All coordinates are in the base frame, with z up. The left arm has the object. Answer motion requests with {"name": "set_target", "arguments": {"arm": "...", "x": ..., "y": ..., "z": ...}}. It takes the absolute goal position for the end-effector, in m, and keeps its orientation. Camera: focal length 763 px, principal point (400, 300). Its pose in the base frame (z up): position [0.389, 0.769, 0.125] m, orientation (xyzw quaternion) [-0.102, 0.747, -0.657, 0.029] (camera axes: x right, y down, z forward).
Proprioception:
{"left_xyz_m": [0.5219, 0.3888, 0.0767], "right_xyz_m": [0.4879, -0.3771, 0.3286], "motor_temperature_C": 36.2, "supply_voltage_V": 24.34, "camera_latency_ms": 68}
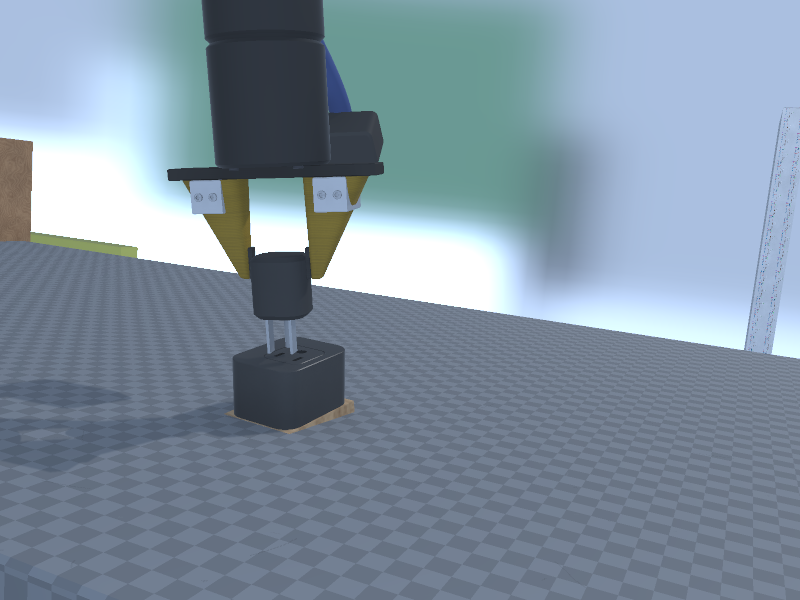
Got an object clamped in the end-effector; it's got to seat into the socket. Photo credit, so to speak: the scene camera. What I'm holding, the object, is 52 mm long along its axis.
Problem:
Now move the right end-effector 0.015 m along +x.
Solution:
{"name": "set_target", "arguments": {"arm": "right", "x": 0.5029, "y": -0.3771, "z": 0.3286}}
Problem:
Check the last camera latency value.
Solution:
68 ms
